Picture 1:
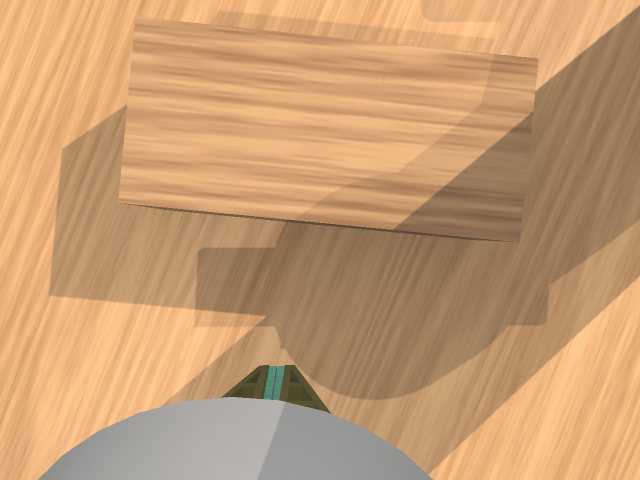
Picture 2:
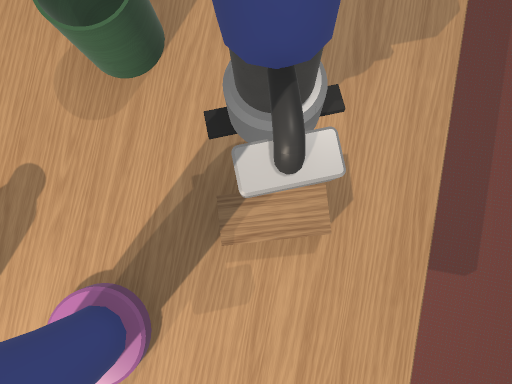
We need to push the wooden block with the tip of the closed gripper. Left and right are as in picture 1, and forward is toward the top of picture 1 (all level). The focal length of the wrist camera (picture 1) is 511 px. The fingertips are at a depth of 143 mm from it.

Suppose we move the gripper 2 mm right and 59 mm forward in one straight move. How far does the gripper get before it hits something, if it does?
About 40 mm

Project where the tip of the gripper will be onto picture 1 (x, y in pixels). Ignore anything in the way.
[283, 161]
